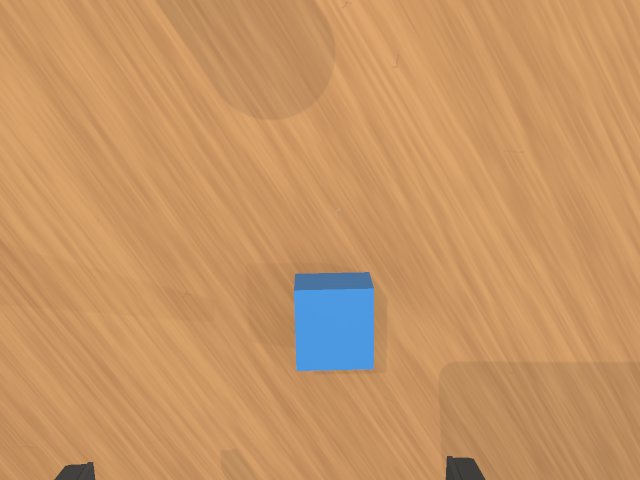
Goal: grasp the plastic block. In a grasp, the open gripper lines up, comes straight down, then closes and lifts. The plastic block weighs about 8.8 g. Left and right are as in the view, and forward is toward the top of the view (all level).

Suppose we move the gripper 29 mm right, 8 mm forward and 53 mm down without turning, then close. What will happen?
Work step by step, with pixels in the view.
Open fingertips: (246, 341) and (504, 337)
Their height above the table: 13 mm
Way in: clear.
The fingers overlap it by 3 mm from their tips.
Width at the pads: 23 mm
Once gripped, the pads press on it head-on.
Weight: about 8.8 g
Center of mass: (333, 320), 5 mm horizontally from the middle of where it's gripped
The pads can hold that.
Answer: It's held firmly, and lifts cleanly.
